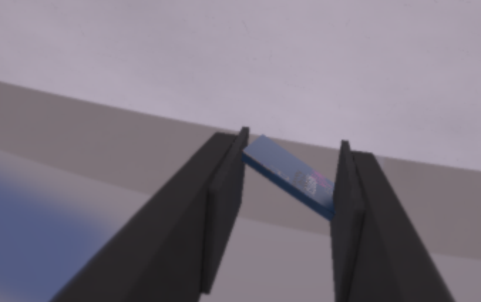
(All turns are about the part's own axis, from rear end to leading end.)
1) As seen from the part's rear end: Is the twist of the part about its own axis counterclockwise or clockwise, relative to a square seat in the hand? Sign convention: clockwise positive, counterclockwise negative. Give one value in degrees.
27
